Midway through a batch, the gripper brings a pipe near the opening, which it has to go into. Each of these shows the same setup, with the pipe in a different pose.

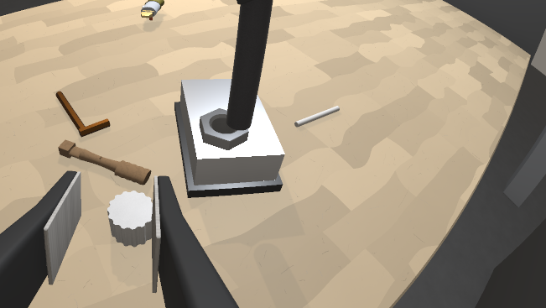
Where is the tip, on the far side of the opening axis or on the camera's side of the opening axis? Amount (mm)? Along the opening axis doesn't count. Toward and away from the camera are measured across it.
8.4 mm to the camera's side
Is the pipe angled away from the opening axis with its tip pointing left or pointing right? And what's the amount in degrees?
1° right
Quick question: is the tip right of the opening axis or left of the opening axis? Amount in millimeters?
9.2 mm right
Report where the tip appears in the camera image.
(238, 121)
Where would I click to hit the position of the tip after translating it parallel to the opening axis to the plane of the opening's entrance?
(236, 134)

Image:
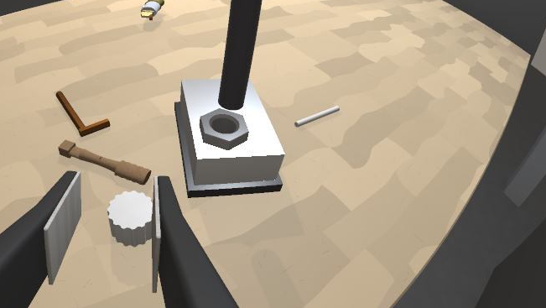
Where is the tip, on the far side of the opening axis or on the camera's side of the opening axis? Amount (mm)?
2.1 mm to the camera's side
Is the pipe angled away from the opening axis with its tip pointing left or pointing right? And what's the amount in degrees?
1° left
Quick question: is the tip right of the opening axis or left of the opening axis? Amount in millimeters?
1.9 mm right
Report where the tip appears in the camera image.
(230, 102)
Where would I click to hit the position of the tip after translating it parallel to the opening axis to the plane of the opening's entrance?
(226, 126)

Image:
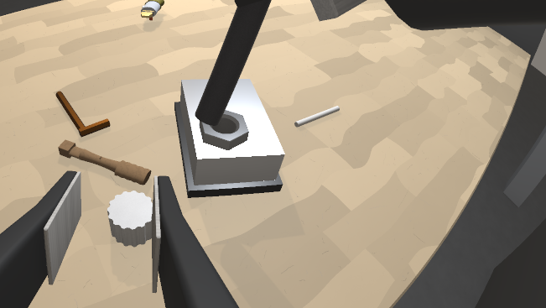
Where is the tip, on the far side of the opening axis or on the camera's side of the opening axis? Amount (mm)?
11.4 mm to the camera's side
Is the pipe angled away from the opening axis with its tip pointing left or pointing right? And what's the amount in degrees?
15° left
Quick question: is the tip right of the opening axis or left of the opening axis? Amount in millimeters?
11.9 mm left
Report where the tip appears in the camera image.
(207, 118)
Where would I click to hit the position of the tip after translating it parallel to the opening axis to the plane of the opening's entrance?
(205, 131)

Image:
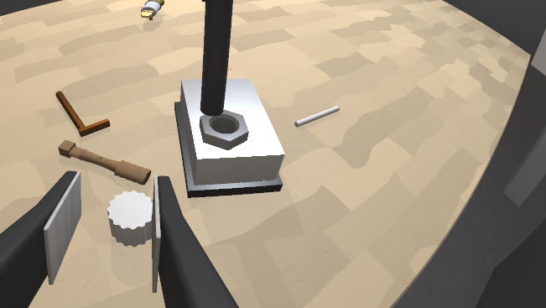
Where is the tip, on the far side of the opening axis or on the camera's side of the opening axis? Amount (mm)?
13.2 mm to the far side
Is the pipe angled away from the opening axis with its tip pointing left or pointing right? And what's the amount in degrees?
2° right
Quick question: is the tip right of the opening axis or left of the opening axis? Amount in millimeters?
10.2 mm left
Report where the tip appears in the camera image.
(211, 109)
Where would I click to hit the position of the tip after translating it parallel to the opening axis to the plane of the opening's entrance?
(211, 110)

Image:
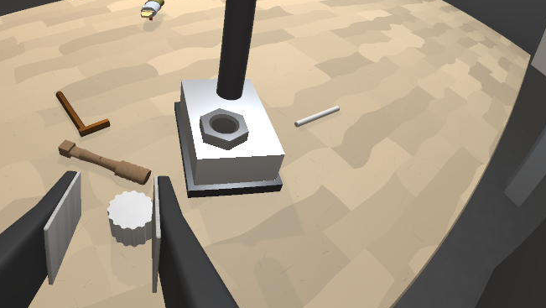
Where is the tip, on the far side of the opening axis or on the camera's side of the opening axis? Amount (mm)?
0.0 mm
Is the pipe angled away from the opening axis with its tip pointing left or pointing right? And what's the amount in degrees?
0°
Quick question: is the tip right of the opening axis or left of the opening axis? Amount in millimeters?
0.0 mm
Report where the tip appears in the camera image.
(229, 92)
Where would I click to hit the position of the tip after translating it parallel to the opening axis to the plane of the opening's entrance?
(224, 123)

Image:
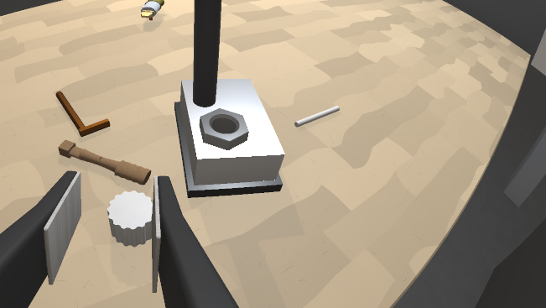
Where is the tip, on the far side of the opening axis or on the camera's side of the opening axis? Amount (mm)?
19.6 mm to the far side
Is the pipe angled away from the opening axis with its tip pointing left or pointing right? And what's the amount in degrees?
2° right
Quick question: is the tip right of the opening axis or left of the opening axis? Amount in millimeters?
16.3 mm left
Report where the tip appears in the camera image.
(204, 100)
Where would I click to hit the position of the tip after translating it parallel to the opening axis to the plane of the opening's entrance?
(203, 103)

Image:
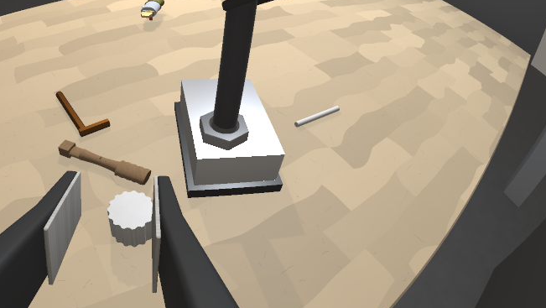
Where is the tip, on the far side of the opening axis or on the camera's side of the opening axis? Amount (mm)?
0.0 mm
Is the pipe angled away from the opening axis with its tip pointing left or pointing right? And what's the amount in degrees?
0°
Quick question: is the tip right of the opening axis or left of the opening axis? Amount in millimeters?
0.0 mm
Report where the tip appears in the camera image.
(224, 121)
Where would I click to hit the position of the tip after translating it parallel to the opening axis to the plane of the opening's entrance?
(224, 123)

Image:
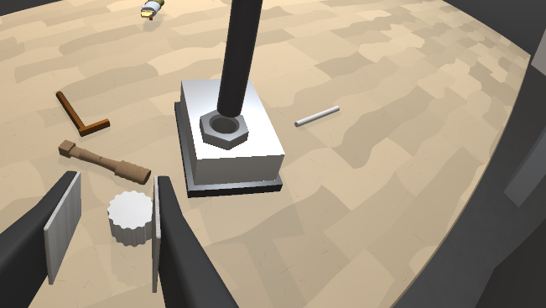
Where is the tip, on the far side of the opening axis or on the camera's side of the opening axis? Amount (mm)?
1.5 mm to the far side
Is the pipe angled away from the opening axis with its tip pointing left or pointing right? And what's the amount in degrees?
1° left
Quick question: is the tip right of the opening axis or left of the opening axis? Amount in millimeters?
1.5 mm right
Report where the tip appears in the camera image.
(228, 109)
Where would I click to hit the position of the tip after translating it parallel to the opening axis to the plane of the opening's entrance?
(226, 122)
